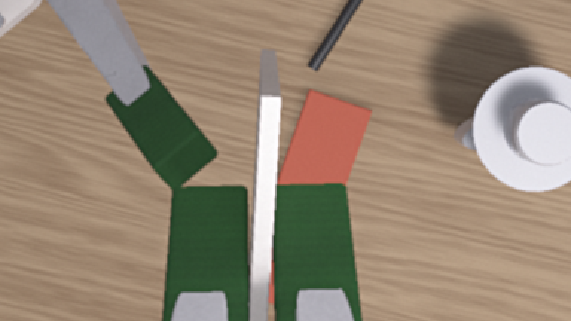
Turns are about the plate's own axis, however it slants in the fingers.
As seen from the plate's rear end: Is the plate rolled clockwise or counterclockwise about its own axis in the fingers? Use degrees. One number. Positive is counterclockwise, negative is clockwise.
-4
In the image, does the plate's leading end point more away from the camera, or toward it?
Away
